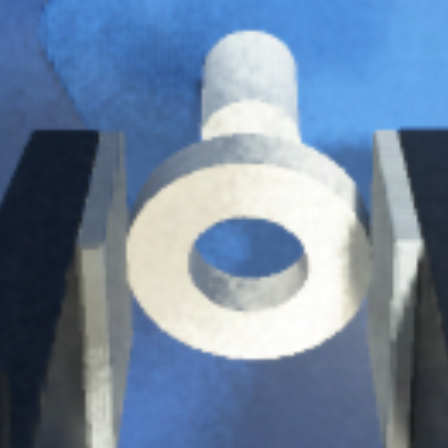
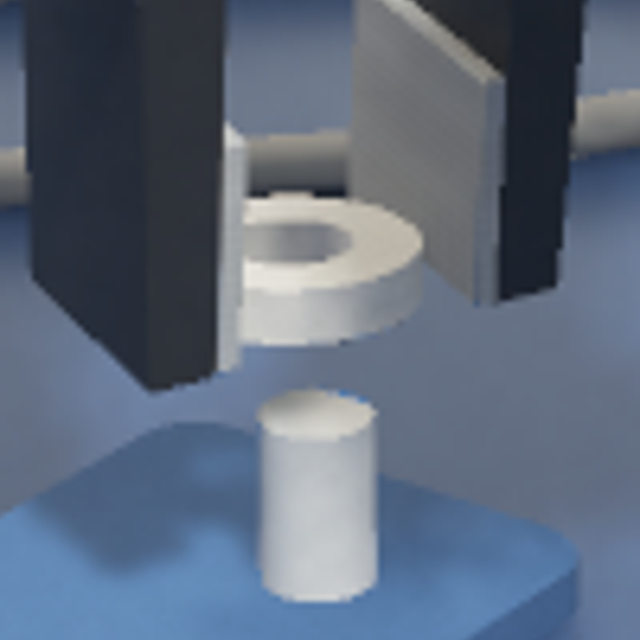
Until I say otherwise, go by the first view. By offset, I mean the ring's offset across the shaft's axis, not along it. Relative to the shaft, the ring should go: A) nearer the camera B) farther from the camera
A
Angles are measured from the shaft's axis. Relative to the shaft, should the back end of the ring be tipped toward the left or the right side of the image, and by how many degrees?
Toward the right side, 2.5 degrees
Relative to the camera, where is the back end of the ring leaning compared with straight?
Away from the camera
